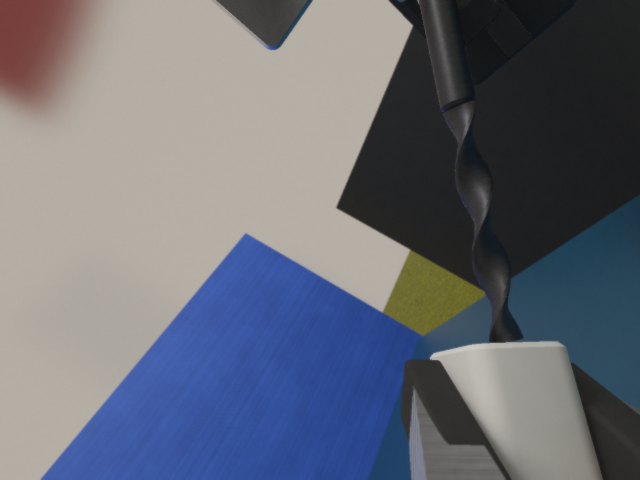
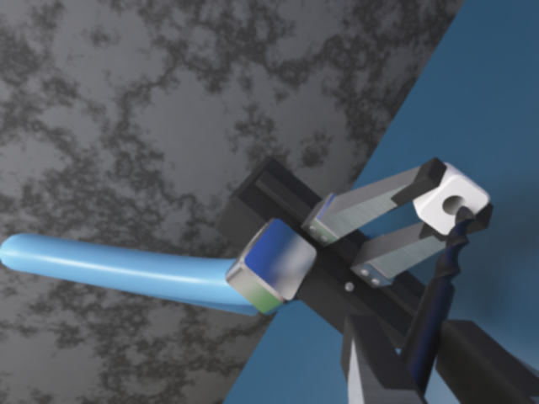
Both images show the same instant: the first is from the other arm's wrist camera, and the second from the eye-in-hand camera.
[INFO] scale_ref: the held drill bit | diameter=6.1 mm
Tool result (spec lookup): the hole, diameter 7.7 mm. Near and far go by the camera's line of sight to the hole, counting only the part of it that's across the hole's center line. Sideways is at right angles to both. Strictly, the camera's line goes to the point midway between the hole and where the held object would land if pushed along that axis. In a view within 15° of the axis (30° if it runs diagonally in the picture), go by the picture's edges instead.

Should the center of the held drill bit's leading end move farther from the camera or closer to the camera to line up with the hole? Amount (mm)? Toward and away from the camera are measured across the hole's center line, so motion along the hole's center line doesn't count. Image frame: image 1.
Closer, 2.9 mm
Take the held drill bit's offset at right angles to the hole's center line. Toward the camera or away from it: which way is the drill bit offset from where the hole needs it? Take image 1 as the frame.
Away
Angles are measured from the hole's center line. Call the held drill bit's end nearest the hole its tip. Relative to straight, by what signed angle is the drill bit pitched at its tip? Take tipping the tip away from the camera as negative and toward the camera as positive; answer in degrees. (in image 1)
-22°
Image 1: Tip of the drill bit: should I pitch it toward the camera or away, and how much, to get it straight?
Toward, 22°
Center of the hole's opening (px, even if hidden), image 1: [487, 348]
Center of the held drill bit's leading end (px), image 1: [506, 339]
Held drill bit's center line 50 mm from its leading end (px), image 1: [451, 68]
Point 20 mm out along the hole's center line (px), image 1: [465, 242]
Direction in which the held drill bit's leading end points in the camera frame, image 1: [0.19, 0.98, -0.02]
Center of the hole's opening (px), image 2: [454, 205]
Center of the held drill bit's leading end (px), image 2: [467, 212]
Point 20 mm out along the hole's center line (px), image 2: [470, 227]
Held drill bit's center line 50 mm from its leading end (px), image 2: [435, 305]
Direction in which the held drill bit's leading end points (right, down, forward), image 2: [0.60, -0.43, 0.67]
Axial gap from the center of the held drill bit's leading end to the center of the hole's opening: 1.5 mm
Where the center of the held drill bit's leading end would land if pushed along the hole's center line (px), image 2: [466, 211]
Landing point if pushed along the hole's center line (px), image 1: [508, 348]
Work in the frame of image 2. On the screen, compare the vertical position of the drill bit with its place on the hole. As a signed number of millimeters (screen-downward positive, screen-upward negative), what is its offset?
+1.7 mm
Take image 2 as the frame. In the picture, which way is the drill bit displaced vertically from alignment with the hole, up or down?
Down
